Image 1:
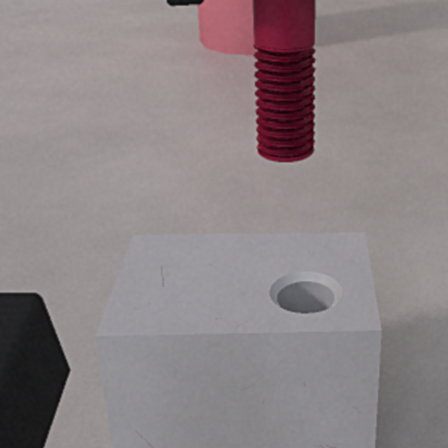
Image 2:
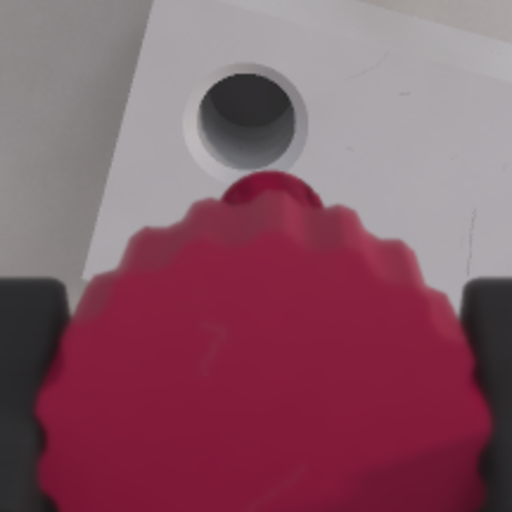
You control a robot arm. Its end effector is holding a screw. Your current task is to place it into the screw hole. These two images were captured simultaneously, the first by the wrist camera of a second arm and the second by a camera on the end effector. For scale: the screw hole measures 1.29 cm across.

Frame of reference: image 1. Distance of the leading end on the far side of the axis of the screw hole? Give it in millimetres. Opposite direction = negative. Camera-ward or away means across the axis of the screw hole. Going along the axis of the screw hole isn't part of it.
1.9

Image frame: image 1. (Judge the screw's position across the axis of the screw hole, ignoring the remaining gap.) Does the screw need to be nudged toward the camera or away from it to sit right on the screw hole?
Toward it

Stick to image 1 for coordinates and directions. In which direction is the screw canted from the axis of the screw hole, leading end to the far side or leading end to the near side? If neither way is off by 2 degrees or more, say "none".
none

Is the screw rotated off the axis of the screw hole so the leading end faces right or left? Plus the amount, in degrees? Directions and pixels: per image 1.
0 degrees
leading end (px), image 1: [285, 151]
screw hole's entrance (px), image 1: [305, 291]
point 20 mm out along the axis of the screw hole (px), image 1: [306, 212]
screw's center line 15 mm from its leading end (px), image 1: [285, 80]
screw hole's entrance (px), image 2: [245, 125]
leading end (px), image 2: [270, 224]
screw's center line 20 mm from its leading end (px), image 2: [267, 294]
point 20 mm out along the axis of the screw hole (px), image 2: [240, 164]
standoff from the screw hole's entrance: 33.2 mm
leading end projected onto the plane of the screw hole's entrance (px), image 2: [272, 147]
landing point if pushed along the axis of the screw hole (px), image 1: [287, 287]
